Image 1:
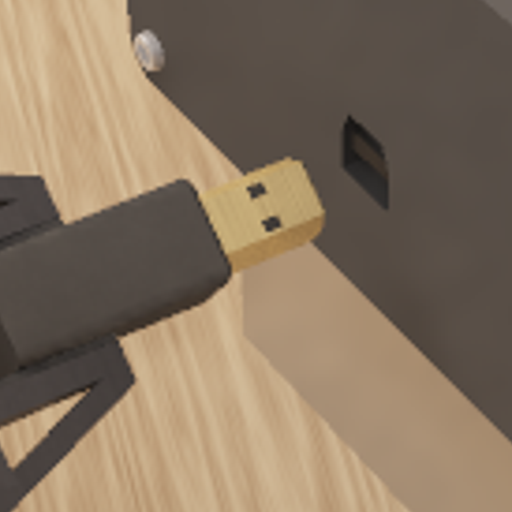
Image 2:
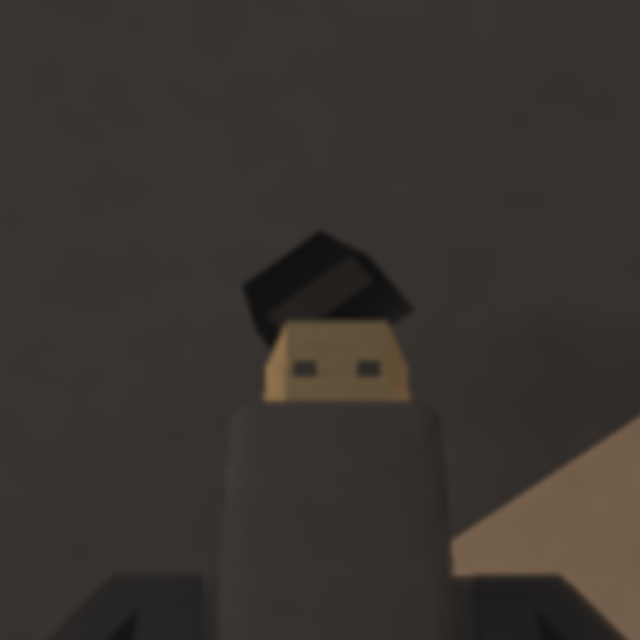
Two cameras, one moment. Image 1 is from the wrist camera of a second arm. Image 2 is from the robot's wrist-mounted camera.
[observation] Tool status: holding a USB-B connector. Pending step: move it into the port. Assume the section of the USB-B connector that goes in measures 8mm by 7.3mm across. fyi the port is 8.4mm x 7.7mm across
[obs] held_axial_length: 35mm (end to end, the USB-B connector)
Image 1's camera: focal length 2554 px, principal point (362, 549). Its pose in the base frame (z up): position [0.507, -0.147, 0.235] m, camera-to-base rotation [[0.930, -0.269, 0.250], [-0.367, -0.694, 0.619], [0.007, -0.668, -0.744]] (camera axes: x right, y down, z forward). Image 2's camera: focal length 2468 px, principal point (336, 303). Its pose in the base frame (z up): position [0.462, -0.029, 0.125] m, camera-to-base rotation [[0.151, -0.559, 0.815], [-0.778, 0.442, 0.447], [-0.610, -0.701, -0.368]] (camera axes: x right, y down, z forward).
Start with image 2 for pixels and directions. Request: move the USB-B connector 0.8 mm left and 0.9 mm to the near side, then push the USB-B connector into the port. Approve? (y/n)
No. Turn the USB-B connector 38 degrees counterclockwise, as seen from its back end. Then make that move, and guide it straight in.

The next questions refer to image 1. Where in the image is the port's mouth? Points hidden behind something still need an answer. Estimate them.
(365, 160)

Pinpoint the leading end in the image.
(303, 196)

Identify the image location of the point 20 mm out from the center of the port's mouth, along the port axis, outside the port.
(194, 233)

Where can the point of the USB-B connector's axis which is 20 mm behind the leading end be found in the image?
(125, 269)

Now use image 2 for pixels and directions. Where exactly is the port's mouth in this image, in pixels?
(320, 303)

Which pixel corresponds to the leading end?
(336, 375)

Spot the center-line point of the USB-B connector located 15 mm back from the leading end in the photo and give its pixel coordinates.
(336, 519)

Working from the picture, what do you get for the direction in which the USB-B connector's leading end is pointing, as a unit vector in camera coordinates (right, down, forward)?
[0.00, -0.47, 0.88]

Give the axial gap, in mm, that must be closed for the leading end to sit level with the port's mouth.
7.5 mm

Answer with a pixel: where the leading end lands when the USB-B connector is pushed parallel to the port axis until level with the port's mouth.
(333, 316)

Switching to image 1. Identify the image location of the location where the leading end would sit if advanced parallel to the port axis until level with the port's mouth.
(365, 169)

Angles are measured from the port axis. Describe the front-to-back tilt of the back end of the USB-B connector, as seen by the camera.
Leaning away from the camera

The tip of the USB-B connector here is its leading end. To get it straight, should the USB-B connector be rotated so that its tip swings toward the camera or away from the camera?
Away from the camera
